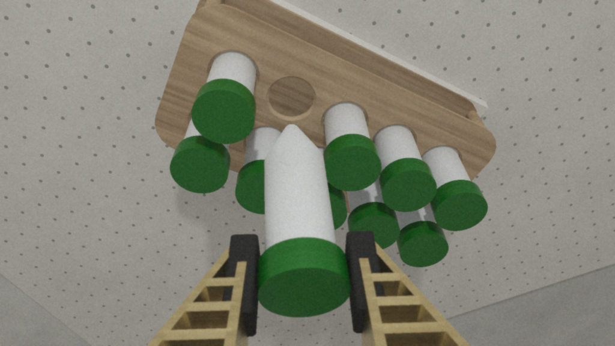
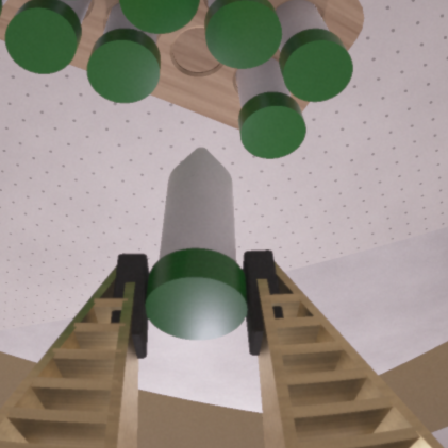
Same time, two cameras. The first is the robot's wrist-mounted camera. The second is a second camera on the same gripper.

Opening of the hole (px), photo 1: [291, 99]
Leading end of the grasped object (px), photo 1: [291, 129]
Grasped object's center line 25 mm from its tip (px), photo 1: [296, 191]
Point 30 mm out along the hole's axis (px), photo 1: [291, 144]
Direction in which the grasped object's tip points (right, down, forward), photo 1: [-0.07, -0.70, 0.71]
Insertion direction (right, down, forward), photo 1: [-0.03, -0.61, 0.79]
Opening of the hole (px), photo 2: [199, 52]
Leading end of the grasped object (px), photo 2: [201, 153]
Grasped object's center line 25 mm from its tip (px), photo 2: [199, 211]
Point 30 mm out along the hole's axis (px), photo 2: [202, 103]
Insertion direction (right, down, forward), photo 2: [-0.03, -0.69, 0.73]
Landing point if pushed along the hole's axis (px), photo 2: [197, 80]
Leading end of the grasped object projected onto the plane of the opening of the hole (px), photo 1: [291, 72]
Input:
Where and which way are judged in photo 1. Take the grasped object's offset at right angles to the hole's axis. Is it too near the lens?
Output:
Yes
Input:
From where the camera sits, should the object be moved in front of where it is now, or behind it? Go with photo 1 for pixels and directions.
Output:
behind
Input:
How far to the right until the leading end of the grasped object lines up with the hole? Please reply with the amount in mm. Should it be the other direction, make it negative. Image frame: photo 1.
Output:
-0.1
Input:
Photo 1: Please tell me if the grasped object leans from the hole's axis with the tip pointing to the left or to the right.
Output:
Left
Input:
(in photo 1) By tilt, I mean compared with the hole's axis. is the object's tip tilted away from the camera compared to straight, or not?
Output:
no
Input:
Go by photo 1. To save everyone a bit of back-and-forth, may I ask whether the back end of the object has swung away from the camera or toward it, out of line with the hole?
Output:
Away
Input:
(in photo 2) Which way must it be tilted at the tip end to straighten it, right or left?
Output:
left
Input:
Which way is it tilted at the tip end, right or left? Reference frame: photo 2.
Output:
right
